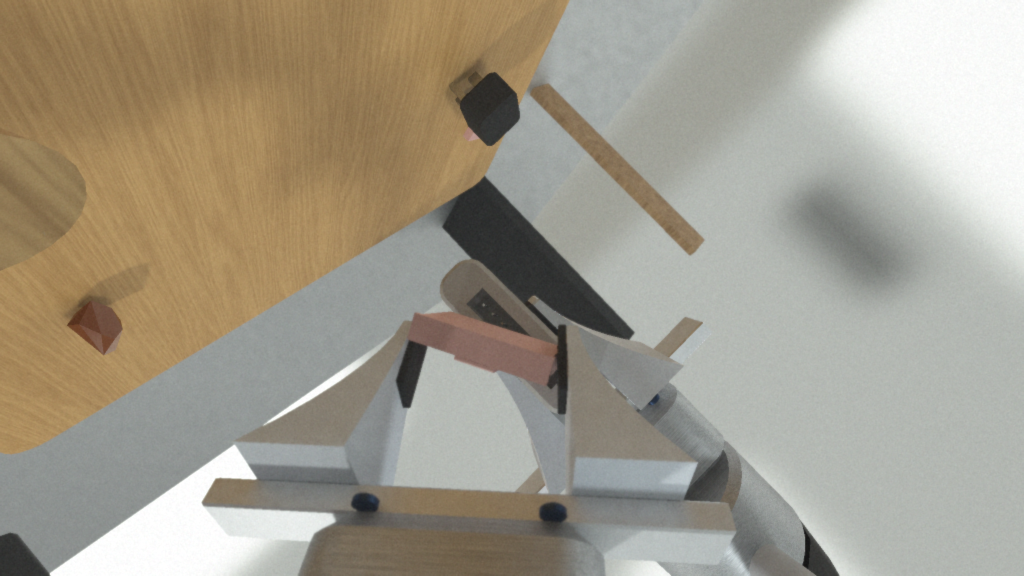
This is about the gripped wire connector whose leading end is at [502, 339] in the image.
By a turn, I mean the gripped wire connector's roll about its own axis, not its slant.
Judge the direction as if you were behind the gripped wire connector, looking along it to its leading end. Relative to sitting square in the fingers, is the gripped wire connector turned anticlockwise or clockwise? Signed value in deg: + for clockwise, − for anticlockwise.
15

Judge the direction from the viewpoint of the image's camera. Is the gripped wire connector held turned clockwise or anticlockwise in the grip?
Clockwise
